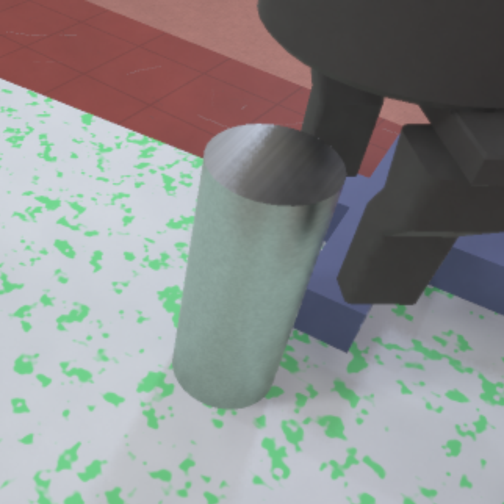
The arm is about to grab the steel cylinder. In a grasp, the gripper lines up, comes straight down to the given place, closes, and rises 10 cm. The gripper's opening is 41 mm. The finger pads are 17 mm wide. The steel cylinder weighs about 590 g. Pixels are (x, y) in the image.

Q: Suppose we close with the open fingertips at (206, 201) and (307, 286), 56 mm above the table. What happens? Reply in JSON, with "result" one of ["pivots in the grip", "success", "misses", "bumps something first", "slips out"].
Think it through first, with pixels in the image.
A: Way in: clear.
The fingers overlap it by 27 mm from their tips.
Width at the pads: 33 mm
Once gripped, the pads press on it head-on.
Weight: about 590 g
Center of mass: (244, 280), 0 mm horizontally from the middle of where it's gripped
The pads can hold that.
Answer: {"result": "success"}
